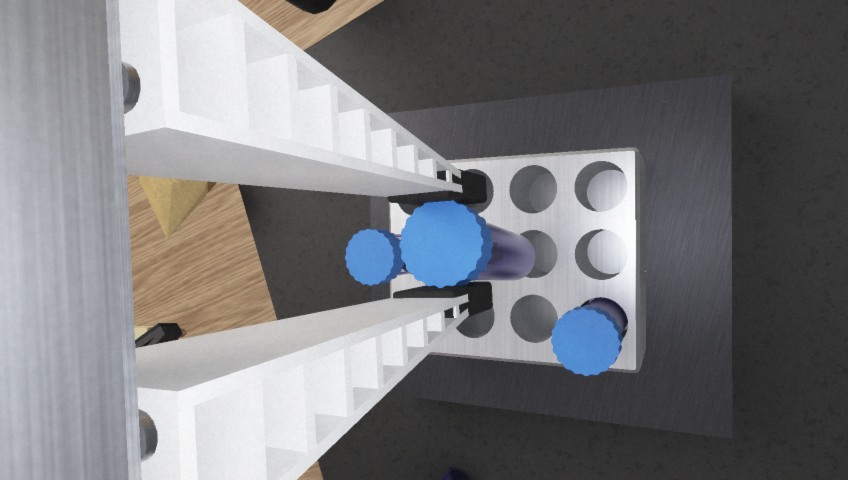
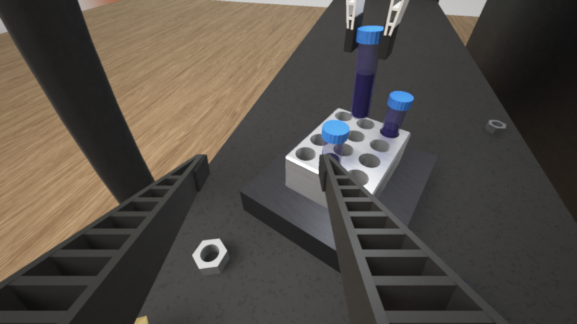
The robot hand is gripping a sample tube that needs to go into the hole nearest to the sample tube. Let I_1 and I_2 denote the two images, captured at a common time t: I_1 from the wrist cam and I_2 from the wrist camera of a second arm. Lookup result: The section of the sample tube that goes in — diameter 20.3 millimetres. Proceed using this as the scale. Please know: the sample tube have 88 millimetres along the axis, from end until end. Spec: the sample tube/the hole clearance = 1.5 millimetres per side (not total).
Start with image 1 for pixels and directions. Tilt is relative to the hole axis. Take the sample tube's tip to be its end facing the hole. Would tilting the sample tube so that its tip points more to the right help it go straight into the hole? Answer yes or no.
yes

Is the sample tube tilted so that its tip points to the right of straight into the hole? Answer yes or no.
no

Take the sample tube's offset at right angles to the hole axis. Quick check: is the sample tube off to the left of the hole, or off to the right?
It's off to the left.

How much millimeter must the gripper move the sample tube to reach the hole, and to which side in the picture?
1.9 mm to the right

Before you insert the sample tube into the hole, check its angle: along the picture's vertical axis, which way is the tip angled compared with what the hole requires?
Down

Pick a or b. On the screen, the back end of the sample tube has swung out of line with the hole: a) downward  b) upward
b

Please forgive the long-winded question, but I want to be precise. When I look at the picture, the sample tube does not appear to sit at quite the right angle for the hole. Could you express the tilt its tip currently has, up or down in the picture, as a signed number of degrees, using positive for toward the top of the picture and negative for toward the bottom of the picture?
-5.0°
